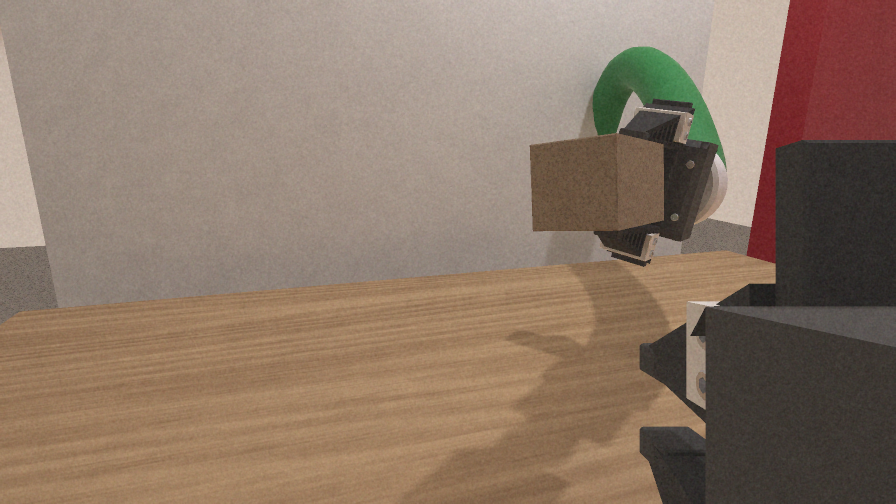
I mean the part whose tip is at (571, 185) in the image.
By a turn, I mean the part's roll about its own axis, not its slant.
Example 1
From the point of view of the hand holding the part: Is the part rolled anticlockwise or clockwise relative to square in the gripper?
Clockwise
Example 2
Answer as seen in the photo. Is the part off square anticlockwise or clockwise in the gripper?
Anticlockwise
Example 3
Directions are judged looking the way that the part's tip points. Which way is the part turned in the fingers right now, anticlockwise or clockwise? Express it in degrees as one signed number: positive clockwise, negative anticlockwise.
15.8
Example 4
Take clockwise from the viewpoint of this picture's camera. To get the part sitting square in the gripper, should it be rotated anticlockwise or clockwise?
Clockwise
